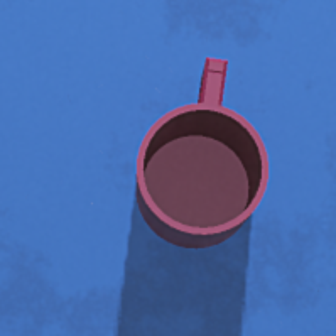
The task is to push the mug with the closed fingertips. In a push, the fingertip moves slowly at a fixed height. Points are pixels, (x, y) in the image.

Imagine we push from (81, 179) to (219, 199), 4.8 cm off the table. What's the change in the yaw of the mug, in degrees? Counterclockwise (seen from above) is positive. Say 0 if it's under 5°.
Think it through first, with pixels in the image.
In the image, it goes mostly right.
The center of mass is at (199, 169).
The push's line passes below the center of mass.
Pushing right, below the center of mass, turns it counterclockwise.
Answer: 33
